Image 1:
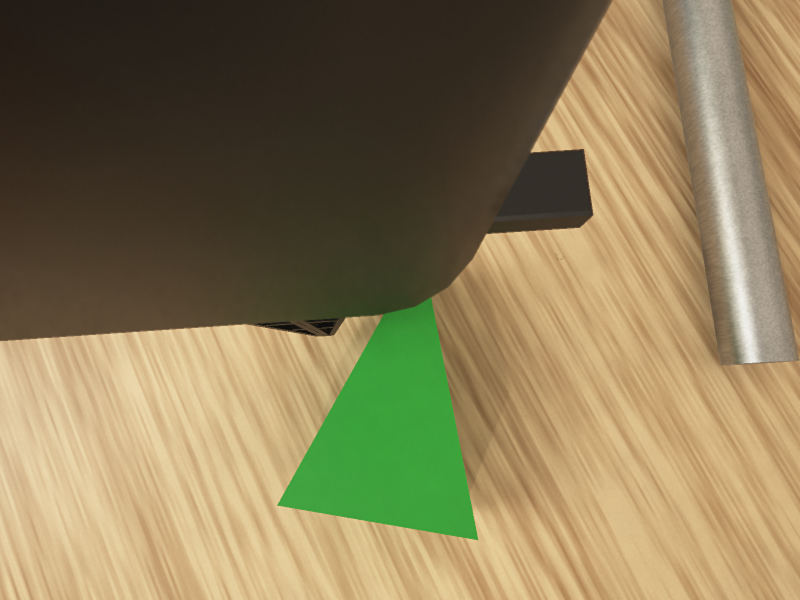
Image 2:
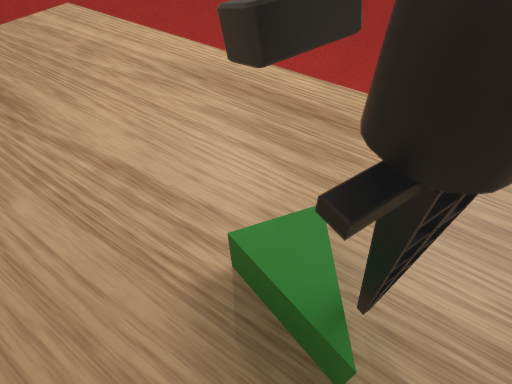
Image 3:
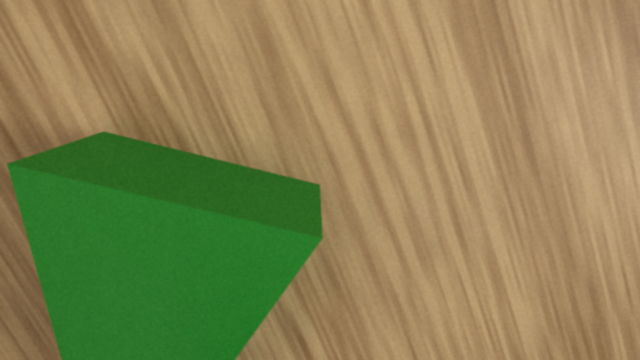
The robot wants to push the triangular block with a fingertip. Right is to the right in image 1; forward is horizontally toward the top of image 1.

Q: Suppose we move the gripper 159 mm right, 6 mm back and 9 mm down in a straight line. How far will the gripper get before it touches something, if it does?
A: About 12 mm
